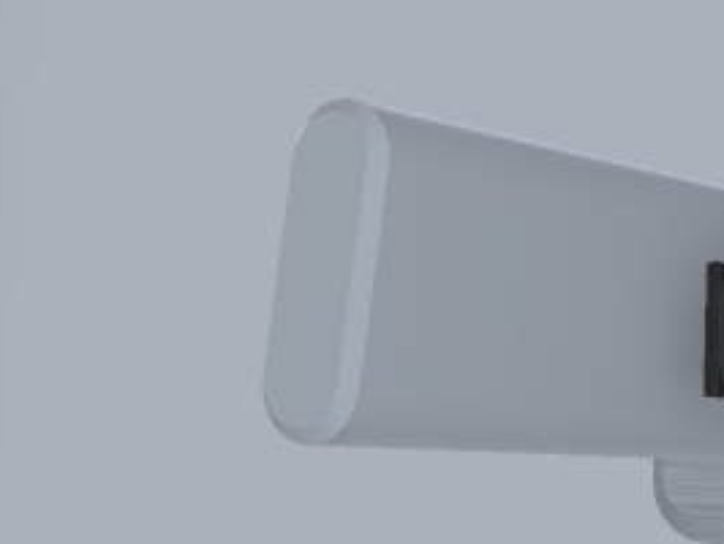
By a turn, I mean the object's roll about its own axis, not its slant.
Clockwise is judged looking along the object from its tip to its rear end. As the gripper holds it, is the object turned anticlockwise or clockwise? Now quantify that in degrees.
clockwise, 7°
